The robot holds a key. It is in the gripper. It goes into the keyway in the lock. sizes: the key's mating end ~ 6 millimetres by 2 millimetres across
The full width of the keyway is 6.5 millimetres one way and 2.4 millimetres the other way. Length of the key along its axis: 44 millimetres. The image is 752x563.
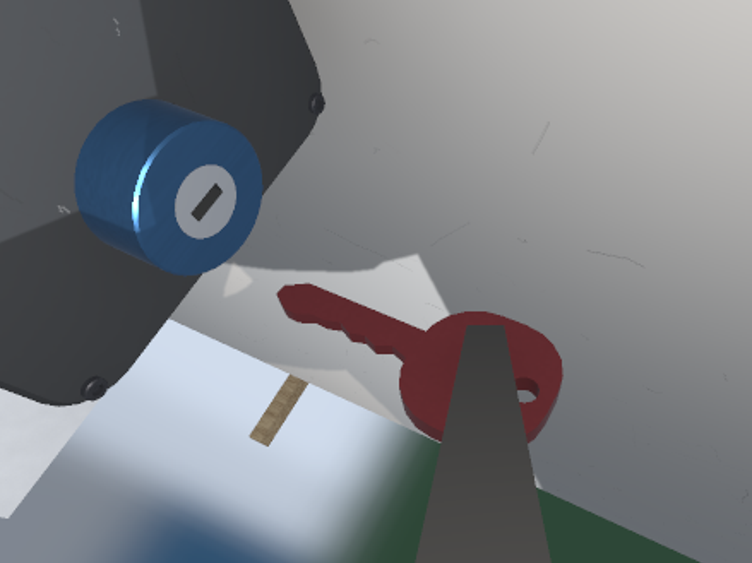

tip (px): [281, 293]
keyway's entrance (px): [207, 202]
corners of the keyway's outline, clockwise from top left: [215, 182], [223, 191], [198, 222], [190, 213]
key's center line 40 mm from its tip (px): [523, 396]
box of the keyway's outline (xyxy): [190, 182, 223, 222]
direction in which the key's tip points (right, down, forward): [-0.90, -0.36, 0.26]
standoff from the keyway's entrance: 19 mm
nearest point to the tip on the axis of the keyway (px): [304, 242]
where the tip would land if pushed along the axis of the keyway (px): [184, 250]
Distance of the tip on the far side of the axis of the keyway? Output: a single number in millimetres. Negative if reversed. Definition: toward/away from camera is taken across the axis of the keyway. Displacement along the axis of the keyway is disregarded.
0
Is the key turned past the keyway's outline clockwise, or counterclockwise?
clockwise
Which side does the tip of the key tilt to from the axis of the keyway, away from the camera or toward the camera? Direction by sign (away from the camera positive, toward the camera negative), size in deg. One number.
1.3
